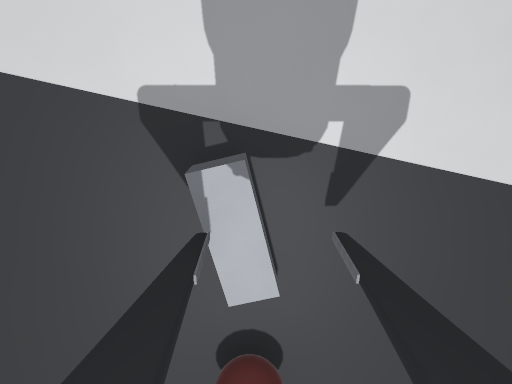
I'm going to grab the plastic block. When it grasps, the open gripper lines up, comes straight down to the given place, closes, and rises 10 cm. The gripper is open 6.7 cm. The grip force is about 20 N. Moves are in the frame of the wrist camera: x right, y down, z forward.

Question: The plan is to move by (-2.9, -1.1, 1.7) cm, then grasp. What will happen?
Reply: It's held firmly, and lifts cleanly.

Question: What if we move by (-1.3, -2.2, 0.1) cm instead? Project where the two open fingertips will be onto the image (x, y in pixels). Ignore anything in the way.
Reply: (186, 195) and (308, 195)

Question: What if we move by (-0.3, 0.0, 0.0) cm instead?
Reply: (205, 235) and (327, 235)

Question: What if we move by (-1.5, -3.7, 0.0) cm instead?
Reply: (183, 167) and (305, 167)

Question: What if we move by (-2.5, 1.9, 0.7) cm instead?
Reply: (168, 267) and (285, 267)

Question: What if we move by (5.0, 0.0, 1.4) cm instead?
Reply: (298, 232) and (409, 231)
